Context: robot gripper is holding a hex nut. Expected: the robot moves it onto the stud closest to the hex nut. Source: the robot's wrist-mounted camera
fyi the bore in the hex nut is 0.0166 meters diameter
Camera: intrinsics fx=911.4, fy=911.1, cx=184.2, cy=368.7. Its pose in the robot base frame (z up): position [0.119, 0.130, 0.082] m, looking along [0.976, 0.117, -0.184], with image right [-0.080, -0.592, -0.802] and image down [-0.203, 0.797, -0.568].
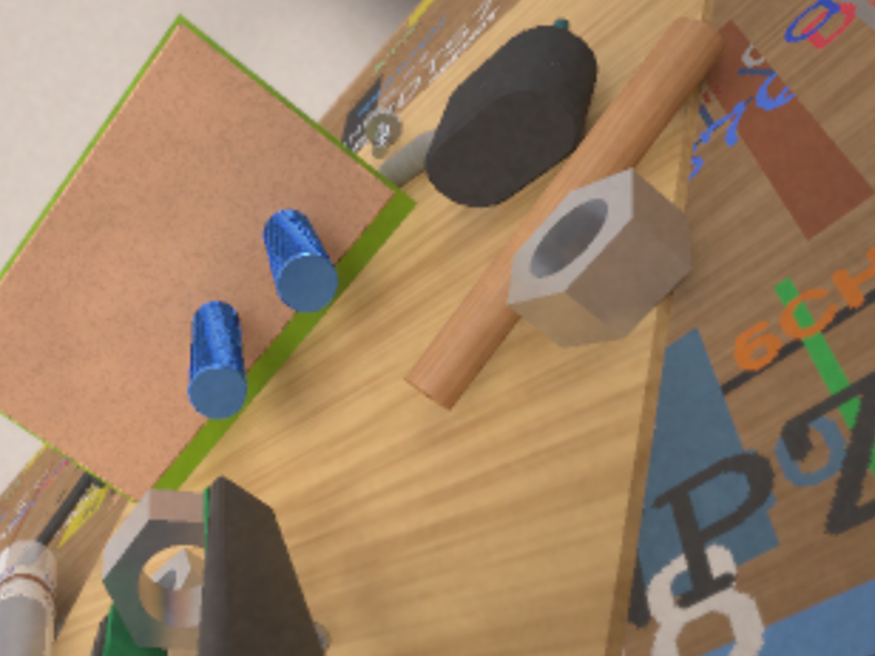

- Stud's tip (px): (217, 393)
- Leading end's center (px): (181, 551)
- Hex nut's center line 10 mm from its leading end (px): (183, 577)
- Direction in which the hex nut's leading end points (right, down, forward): [-0.04, -0.28, 0.96]
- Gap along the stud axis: 69.1 mm
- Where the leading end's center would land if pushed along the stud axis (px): (188, 413)
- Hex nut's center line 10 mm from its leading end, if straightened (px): (179, 580)
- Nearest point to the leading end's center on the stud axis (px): (220, 525)
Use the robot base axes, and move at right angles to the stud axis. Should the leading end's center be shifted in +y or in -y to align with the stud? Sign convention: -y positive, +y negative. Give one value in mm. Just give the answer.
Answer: 9.1
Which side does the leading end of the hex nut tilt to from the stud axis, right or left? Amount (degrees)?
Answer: Left, 4 degrees
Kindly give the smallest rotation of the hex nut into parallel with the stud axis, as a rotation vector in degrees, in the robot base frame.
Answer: [0, 1, -6]
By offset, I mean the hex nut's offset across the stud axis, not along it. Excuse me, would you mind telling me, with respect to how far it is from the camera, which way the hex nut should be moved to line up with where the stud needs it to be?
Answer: Nearer the camera
